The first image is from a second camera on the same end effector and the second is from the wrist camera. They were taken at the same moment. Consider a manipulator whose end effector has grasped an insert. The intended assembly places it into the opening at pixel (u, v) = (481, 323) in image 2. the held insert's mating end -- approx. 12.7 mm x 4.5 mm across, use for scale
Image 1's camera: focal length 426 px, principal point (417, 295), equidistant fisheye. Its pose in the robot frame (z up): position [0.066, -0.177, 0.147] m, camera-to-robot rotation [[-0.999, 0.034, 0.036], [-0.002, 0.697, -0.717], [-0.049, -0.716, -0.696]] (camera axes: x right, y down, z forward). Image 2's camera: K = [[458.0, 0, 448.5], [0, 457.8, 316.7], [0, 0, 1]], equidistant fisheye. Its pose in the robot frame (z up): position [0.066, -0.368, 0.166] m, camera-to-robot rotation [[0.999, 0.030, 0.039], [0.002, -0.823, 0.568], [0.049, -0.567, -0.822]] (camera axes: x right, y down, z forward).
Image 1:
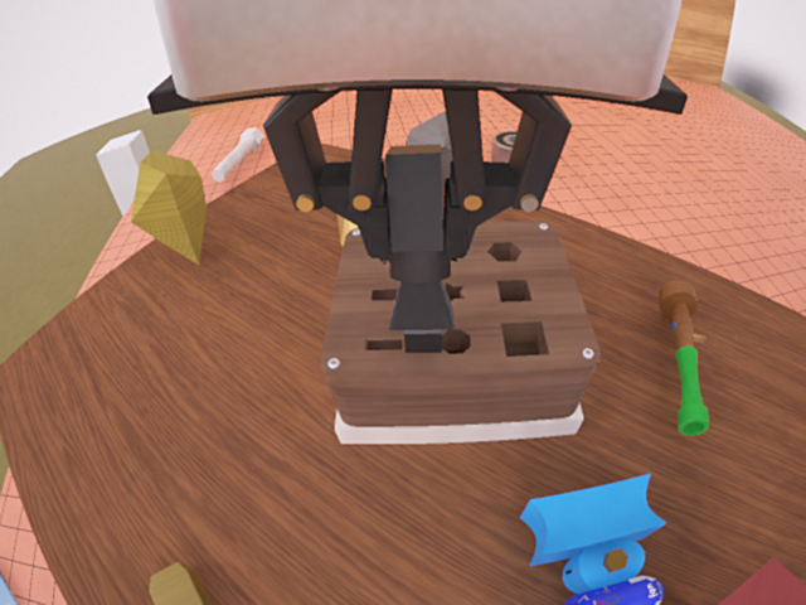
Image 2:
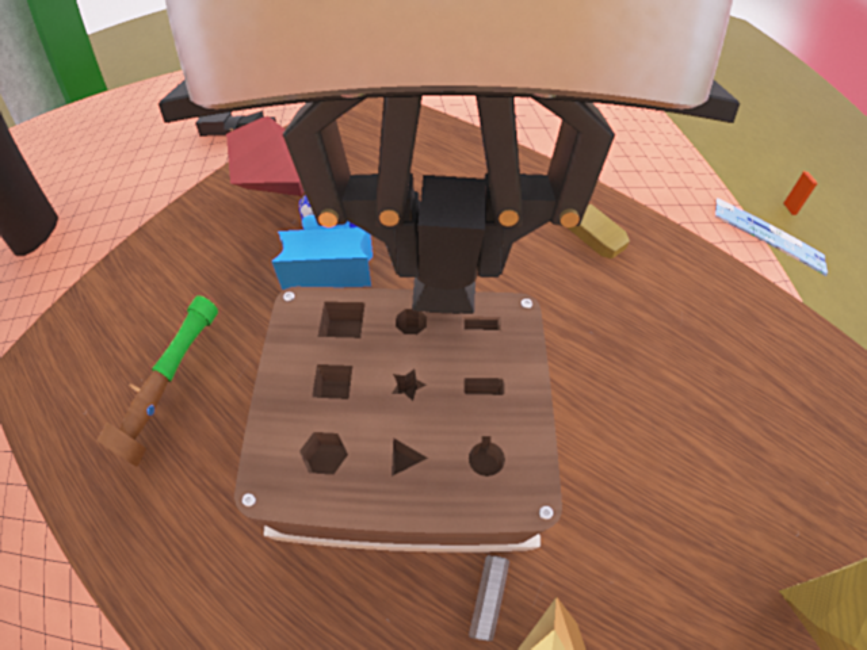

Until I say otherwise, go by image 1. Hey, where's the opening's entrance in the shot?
(384, 343)
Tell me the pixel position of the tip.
(423, 349)
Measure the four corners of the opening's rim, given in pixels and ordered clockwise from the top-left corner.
(367, 339), (402, 338), (402, 348), (366, 349)
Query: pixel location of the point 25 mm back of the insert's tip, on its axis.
(420, 286)
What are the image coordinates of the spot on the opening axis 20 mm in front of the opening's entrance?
(378, 305)
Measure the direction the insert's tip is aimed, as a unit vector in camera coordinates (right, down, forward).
[0.05, 0.87, 0.49]
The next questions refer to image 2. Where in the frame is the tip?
(442, 307)
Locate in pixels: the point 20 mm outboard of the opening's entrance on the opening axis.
(488, 289)
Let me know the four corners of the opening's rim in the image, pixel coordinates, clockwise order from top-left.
(463, 317), (498, 318), (499, 329), (464, 328)
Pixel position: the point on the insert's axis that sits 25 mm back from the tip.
(445, 279)
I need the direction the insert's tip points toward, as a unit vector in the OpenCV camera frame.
[-0.05, 0.34, 0.94]
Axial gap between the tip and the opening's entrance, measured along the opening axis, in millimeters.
2.2 mm
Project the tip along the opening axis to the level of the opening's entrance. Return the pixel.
(442, 311)
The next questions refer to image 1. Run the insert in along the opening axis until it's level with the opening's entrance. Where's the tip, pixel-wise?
(424, 353)
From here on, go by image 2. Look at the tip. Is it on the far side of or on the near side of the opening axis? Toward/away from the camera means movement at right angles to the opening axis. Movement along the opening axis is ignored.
far side
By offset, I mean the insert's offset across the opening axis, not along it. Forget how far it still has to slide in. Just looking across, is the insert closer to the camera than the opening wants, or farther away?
farther away
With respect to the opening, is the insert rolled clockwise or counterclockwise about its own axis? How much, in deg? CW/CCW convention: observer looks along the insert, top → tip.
clockwise, 2°
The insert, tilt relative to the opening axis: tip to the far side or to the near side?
far side
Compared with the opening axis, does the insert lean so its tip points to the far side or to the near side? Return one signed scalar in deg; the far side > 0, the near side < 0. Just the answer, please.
15
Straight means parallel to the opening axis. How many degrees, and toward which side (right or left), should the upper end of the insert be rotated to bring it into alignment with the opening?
2° to the left
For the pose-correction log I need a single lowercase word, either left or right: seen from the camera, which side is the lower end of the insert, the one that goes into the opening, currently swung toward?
left
